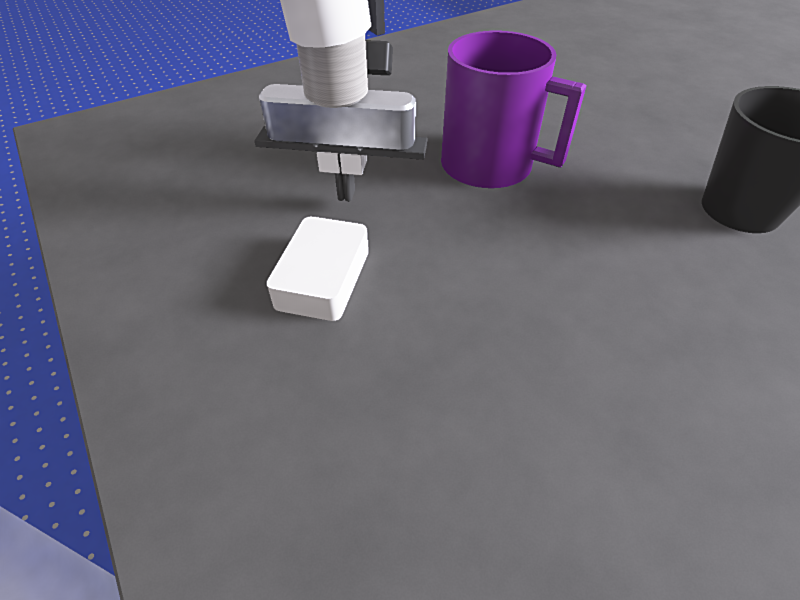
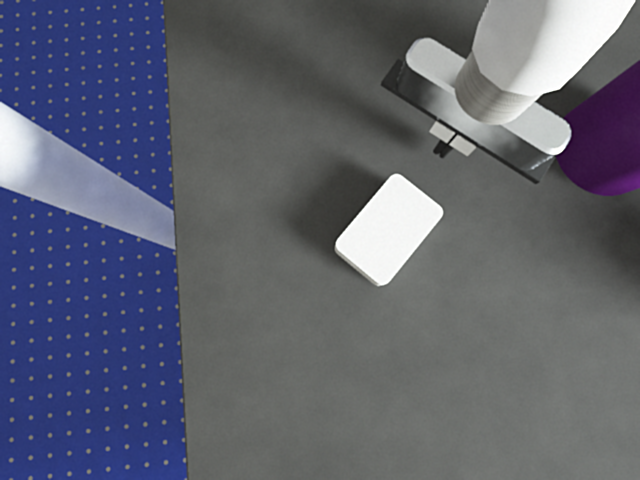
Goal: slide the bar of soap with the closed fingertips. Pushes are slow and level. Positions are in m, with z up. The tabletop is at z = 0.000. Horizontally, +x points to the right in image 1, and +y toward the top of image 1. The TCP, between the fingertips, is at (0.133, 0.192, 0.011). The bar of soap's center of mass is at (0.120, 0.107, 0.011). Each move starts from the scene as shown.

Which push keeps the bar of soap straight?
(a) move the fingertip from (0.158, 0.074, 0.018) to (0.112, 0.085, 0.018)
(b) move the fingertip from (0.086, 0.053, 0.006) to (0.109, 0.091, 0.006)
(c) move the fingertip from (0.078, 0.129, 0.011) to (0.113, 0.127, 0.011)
(b)

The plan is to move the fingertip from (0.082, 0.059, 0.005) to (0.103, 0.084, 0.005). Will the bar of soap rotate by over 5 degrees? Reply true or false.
false

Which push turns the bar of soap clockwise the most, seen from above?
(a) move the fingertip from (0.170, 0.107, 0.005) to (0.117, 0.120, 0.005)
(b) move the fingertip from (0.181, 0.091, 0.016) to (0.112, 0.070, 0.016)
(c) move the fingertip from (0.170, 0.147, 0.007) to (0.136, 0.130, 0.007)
(b)
